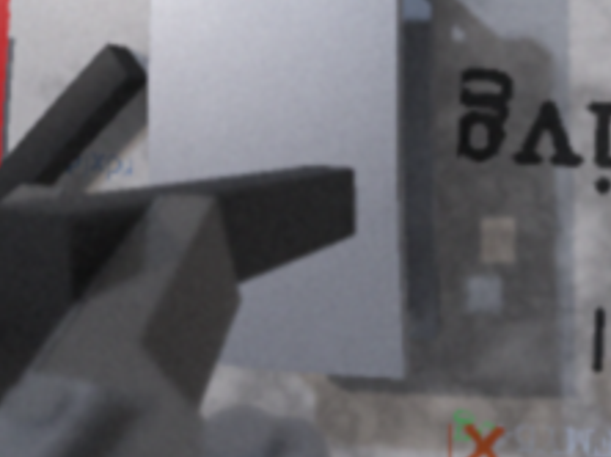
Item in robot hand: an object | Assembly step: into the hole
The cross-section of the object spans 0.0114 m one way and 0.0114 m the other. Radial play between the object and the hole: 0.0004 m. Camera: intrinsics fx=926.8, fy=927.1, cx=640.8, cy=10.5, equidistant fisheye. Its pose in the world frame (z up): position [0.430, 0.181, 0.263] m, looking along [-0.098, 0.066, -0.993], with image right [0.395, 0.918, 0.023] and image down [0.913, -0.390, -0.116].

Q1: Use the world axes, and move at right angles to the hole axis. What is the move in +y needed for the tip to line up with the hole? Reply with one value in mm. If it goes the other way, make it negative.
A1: -8.0

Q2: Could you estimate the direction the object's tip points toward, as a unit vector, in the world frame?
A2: [0.00, 0.00, -1.00]

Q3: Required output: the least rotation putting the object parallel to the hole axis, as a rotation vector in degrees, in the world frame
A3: [0, 0, 0]

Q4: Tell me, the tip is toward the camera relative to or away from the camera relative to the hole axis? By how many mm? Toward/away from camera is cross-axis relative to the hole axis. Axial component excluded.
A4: 8.2 mm toward

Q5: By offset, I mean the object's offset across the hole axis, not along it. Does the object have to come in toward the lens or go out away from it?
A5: out

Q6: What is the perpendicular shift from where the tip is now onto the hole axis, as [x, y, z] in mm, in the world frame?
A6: [-1.7, -8.0, 0.0]

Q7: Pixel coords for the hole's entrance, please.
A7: (326, 197)

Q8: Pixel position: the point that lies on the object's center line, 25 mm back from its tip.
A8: (266, 216)

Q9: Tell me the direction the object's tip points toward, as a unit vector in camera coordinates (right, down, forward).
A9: [-0.02, 0.12, 0.99]

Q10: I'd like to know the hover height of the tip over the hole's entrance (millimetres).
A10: 26.5

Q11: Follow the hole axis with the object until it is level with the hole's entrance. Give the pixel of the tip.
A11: (365, 190)

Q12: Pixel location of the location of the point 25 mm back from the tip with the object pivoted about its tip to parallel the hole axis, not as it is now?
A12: (266, 216)
